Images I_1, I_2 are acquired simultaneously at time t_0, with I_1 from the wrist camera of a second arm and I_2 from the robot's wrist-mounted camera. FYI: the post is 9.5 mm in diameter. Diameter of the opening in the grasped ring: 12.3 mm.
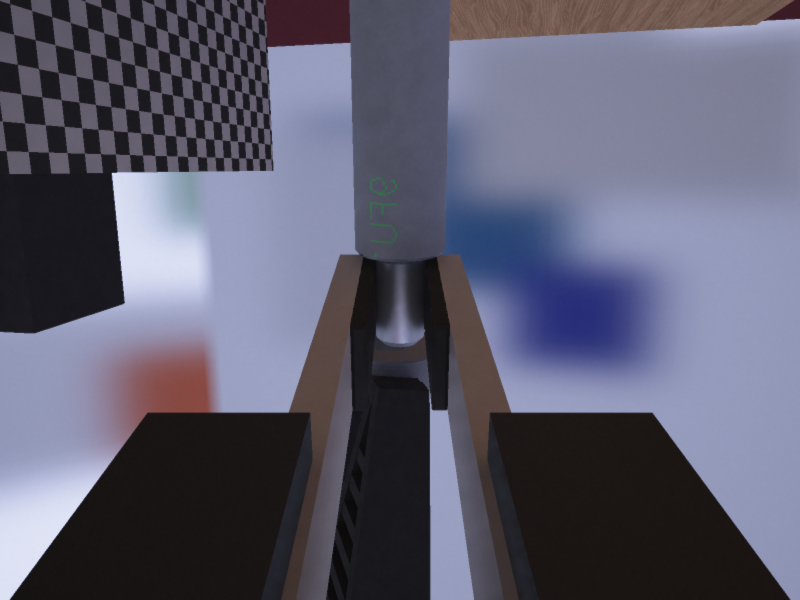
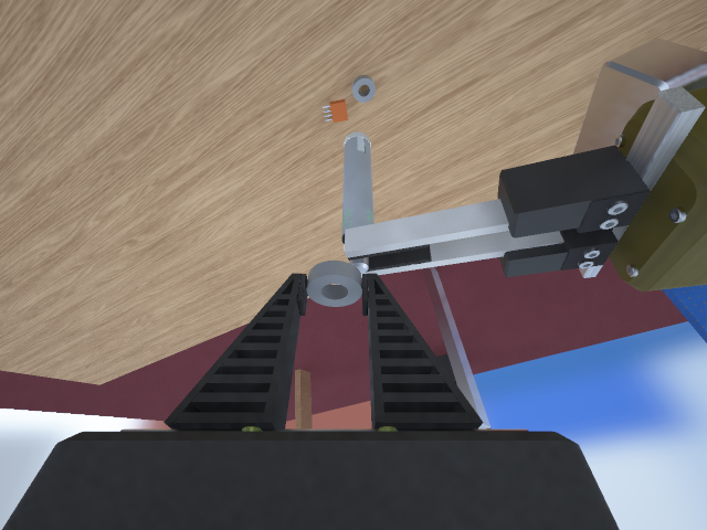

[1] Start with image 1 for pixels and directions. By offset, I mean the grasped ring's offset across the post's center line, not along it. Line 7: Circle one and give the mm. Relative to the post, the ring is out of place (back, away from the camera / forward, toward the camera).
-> Back, away from the camera, 10 mm
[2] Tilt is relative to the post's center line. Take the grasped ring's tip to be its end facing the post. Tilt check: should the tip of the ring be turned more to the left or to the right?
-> left
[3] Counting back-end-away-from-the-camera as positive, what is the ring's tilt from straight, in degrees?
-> -2 degrees
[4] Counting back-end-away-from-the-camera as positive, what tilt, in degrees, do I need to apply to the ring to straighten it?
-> 2 degrees
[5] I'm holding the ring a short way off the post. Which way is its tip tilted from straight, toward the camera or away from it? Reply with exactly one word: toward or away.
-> away
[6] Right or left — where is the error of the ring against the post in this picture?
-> Left
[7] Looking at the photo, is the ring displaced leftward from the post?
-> Yes
